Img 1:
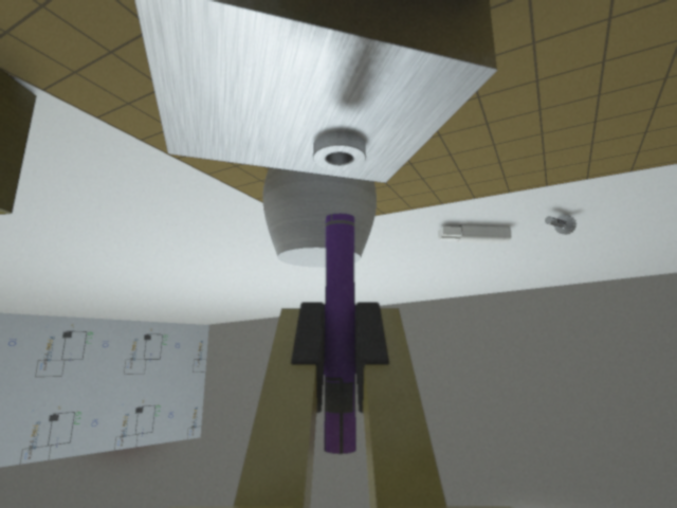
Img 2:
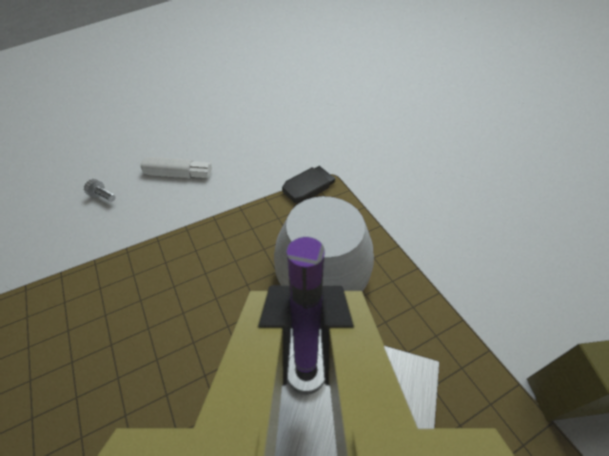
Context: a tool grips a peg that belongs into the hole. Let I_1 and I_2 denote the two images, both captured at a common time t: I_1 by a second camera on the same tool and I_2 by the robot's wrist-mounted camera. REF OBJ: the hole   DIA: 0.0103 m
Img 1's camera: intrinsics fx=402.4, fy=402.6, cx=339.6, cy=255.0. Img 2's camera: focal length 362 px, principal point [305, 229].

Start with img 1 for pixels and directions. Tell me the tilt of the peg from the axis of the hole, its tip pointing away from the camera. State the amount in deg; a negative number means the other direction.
-2.0

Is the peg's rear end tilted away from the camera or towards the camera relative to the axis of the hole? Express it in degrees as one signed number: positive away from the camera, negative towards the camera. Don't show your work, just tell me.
2.0

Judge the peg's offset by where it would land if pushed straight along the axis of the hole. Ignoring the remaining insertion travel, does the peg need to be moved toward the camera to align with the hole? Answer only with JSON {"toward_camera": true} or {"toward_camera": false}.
{"toward_camera": false}

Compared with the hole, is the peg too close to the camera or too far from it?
Too close

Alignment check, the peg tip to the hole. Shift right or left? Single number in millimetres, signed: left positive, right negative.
0.2
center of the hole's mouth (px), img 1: [339, 158]
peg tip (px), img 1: [340, 217]
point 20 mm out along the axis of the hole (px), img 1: [339, 210]
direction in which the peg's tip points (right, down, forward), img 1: [0.00, -0.98, 0.21]
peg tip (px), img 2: [305, 360]
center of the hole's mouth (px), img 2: [306, 369]
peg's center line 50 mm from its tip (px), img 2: [305, 297]
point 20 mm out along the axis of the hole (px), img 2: [306, 354]
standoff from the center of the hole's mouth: 24.2 mm
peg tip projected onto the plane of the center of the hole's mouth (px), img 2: [305, 378]
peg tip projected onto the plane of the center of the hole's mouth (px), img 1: [340, 153]
